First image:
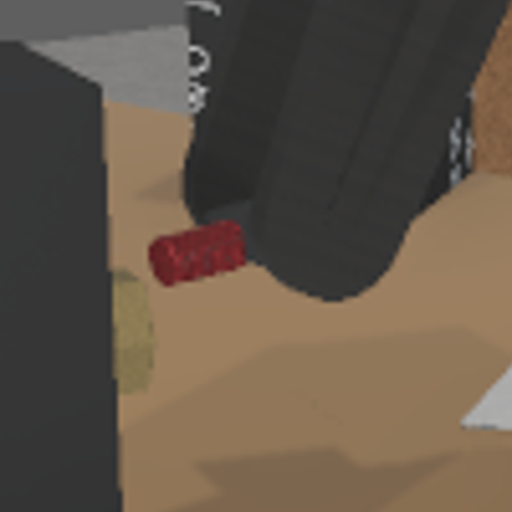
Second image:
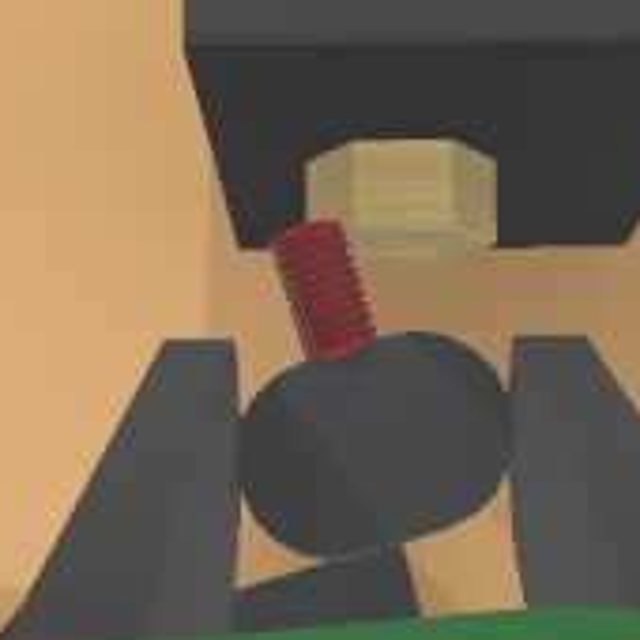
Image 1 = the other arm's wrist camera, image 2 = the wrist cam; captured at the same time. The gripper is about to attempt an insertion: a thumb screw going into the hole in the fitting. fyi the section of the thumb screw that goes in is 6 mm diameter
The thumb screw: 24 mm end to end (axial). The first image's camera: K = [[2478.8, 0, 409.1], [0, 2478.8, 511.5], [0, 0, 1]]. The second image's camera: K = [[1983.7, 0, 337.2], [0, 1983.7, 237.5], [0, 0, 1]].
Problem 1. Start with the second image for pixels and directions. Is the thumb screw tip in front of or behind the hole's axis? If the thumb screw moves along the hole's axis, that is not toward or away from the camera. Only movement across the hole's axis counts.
In front
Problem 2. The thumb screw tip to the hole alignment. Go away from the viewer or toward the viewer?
Away
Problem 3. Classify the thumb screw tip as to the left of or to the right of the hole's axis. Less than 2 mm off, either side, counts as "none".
Left
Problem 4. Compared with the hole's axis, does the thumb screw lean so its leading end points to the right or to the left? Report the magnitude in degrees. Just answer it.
Left, 17 degrees
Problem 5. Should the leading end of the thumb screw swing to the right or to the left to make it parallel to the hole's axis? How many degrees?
Right, 17 degrees
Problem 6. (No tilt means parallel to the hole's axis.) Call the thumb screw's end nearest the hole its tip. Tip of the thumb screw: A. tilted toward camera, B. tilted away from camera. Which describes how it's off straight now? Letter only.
B
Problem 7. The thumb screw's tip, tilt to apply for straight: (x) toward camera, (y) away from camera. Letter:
x
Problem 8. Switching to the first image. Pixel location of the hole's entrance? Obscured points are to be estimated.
(138, 328)
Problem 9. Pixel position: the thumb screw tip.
(162, 262)
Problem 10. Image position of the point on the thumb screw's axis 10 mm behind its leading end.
(233, 244)
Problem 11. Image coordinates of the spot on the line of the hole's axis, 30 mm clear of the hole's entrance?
(374, 303)
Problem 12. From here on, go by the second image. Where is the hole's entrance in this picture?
(402, 246)
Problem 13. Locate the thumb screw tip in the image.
(305, 234)
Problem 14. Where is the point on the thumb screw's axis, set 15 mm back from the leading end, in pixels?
(366, 419)
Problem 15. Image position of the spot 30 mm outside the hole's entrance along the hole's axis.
(408, 625)
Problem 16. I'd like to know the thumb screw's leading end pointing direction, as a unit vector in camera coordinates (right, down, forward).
[-0.31, -0.92, 0.26]
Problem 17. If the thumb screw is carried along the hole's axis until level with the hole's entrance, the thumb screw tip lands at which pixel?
(305, 221)
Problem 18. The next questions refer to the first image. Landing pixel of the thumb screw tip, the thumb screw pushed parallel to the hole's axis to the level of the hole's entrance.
(154, 263)
